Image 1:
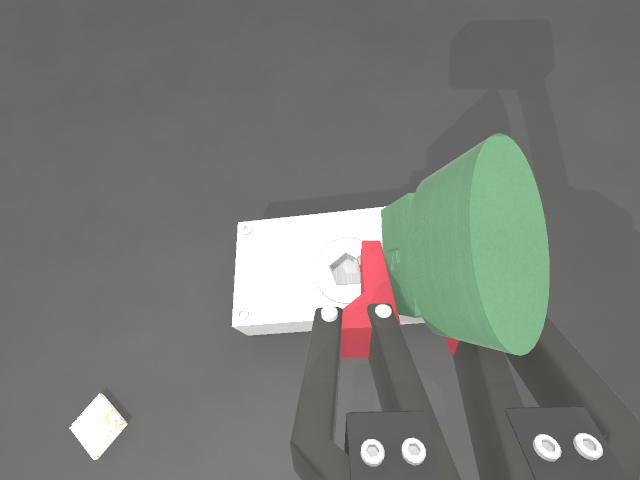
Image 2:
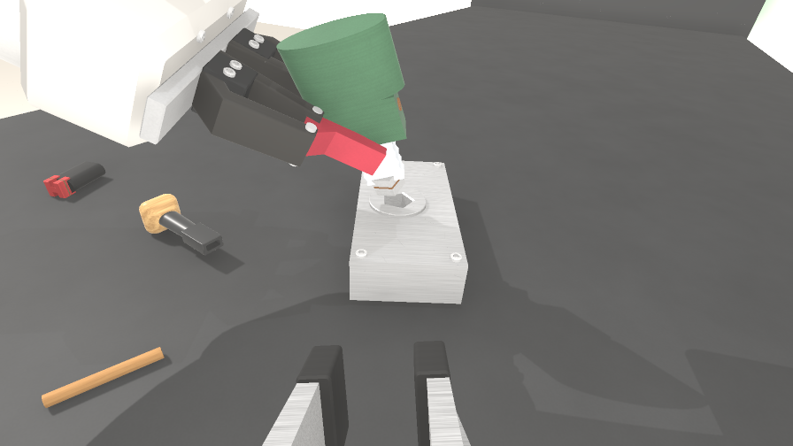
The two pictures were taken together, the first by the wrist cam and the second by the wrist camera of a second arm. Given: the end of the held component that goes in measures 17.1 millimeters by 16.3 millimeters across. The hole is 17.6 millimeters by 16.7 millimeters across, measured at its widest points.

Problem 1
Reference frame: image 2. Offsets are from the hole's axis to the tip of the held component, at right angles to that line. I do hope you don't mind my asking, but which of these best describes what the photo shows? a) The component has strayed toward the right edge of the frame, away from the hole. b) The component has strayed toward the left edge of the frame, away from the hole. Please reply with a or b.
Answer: b
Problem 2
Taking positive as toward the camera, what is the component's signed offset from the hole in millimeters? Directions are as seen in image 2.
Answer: +11.5 mm
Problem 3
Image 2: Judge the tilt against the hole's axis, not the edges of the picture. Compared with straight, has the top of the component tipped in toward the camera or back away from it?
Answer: It has tipped 17.8 degrees in toward the camera.
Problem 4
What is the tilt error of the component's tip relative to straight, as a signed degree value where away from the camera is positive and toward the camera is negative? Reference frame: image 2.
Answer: +17.8°
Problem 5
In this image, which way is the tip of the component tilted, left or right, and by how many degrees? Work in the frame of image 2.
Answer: Right, 17.1 degrees
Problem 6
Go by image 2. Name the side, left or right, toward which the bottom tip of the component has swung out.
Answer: right
